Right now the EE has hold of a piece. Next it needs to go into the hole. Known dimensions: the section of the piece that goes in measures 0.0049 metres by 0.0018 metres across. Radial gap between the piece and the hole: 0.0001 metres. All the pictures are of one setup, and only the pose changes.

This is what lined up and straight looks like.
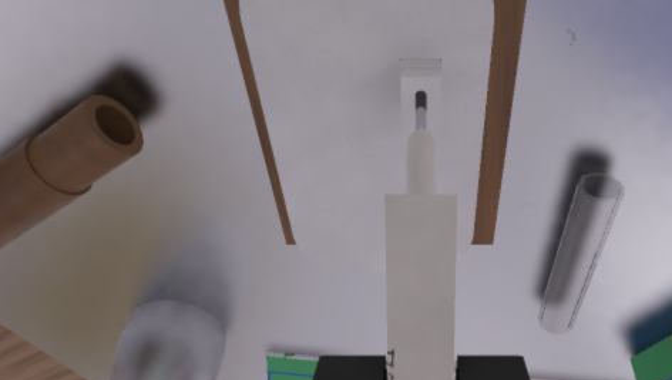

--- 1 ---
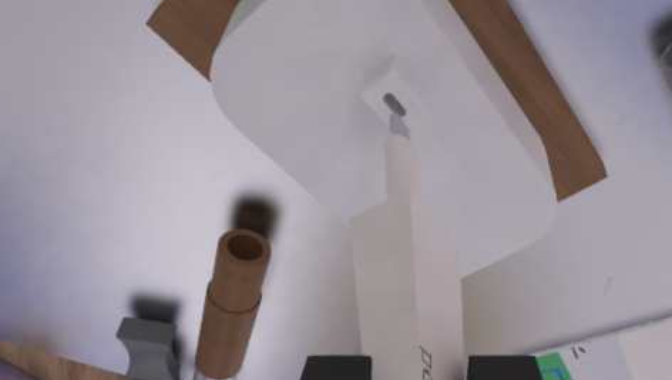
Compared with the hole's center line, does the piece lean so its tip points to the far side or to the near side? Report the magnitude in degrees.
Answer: far side, 1 degree
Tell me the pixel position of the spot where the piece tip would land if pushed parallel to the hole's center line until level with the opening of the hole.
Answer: (400, 111)

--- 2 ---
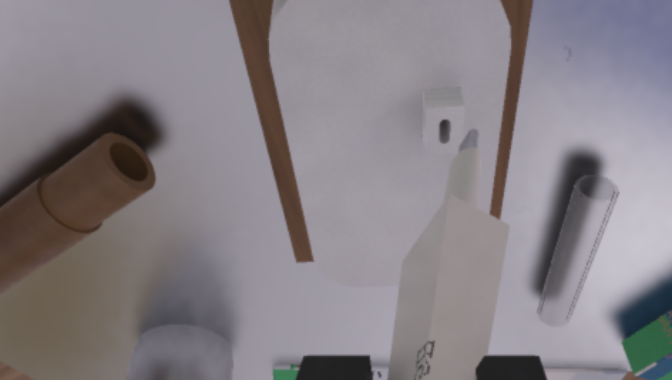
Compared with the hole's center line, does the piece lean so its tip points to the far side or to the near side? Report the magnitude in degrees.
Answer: far side, 9 degrees
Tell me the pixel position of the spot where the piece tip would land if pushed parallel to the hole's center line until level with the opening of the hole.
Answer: (463, 117)

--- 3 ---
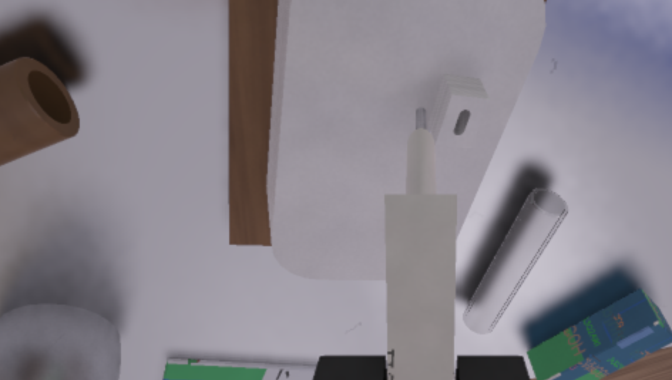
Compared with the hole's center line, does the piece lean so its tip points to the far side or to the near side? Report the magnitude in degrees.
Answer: far side, 7 degrees
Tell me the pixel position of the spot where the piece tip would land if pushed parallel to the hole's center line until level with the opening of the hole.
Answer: (420, 118)

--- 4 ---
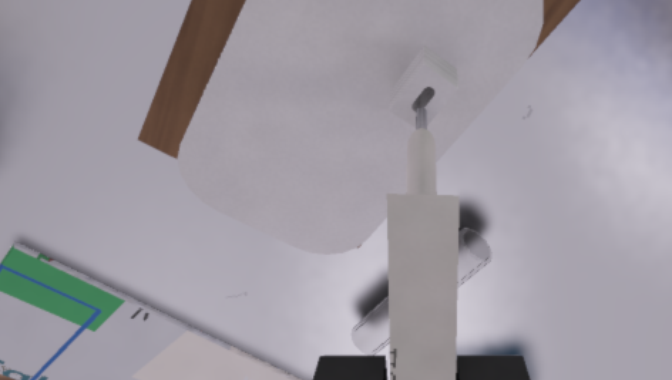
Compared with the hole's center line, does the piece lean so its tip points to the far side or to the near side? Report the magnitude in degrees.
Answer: 0 degrees
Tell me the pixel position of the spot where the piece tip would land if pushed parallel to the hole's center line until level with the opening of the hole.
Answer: (421, 116)

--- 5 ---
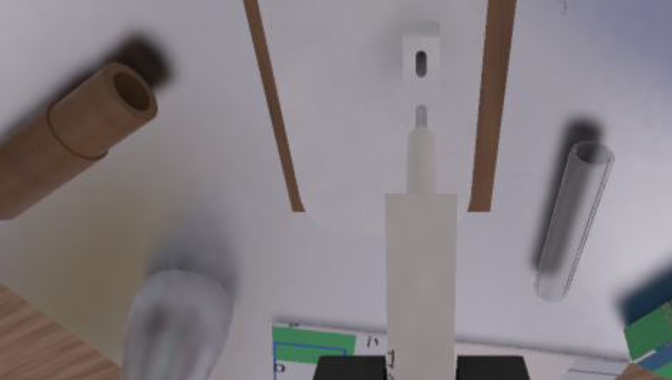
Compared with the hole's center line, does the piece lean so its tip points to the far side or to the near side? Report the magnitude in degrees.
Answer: 0 degrees
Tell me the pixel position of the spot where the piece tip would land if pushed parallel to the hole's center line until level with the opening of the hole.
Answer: (421, 64)

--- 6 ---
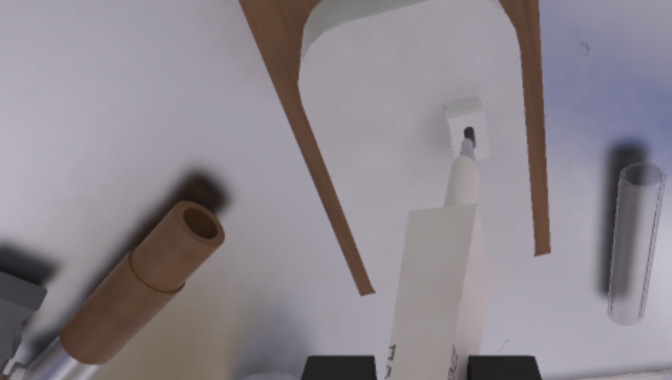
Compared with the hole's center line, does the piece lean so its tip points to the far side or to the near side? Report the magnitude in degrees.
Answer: far side, 7 degrees
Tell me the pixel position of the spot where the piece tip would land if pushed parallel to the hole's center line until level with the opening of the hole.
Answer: (459, 122)

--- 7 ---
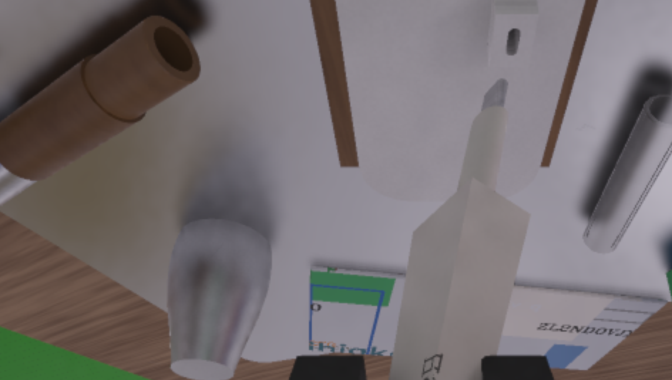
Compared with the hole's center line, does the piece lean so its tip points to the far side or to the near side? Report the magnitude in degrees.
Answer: far side, 6 degrees
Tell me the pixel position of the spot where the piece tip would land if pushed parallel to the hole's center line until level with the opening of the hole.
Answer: (492, 42)
